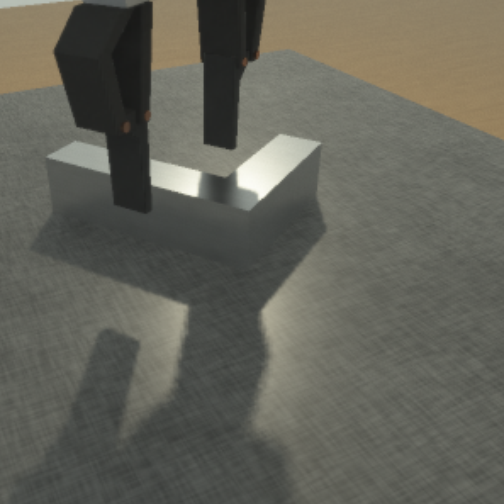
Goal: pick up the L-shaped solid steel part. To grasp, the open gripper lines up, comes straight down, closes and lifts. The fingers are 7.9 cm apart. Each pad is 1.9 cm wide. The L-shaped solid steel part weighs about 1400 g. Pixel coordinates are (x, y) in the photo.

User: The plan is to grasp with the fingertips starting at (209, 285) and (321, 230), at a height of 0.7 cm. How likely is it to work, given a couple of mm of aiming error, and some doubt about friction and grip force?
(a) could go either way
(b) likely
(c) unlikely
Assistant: c
